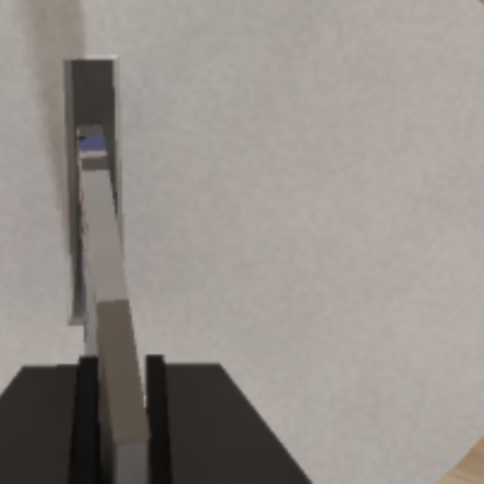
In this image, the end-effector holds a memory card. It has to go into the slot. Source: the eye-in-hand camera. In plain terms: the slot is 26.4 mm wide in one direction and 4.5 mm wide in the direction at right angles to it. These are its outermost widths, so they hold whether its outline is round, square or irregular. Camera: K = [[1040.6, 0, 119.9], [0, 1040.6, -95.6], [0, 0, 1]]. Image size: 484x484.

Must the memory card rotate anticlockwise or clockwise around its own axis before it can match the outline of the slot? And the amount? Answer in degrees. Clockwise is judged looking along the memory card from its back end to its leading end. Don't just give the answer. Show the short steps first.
Across its leading end, its midline runs from [80, 239] to [104, 237]
Matched to the slot, that would run from [80, 239] to [104, 237]
So it's rolled about 0°
=> 0°
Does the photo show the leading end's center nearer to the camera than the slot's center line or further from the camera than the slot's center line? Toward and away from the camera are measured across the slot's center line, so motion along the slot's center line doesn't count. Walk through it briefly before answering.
Leading end at [92, 238], slot at [92, 195]
Gap along the axis ≈ 2.5 mm
Pushed straight in, it lands at [93, 223]
Its miss has a component of 27.3 px further from the camera
Scale that way ≈ 9.74 px/mm
Offset = 27.3 / 9.74 = 2.8 mm
=> Further
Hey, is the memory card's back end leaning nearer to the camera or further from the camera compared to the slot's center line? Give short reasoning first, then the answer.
Leading end at [92, 238]
20 mm back along its center line: [114, 424]
If it were straight, that would be at [83, 401]
The difference has a component of 23.7 px further from the camera
At about 11.77 px/mm, that's 23.7 / 11.77 = 2.0 mm
Its back end leans asin(2.0 / 20) = 6° that way, so its leading end points nearer to the camera
=> Further
